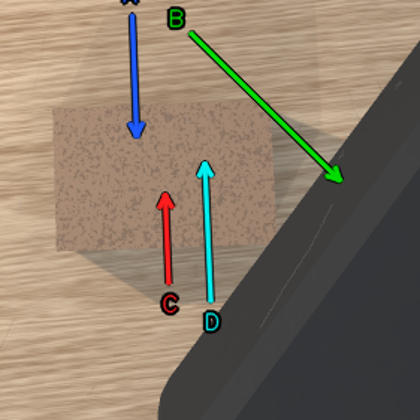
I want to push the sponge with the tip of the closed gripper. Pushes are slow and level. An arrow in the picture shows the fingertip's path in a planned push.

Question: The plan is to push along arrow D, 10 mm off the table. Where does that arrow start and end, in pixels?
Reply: From (210, 300) to (204, 163)

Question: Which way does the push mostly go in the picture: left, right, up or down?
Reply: up

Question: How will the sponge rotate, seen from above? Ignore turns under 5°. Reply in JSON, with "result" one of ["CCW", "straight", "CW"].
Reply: {"result": "CCW"}
